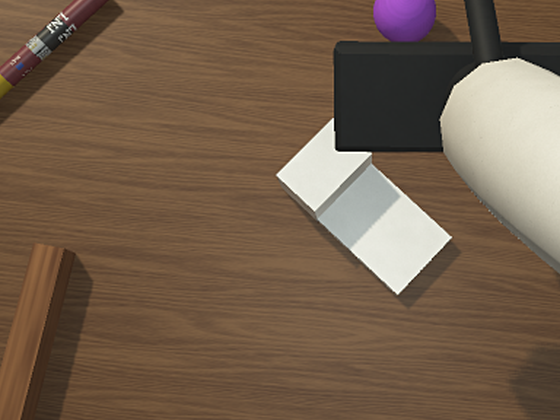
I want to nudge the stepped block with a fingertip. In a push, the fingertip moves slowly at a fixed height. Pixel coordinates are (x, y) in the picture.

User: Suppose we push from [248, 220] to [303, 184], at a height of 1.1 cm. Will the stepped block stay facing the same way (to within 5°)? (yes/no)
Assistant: no
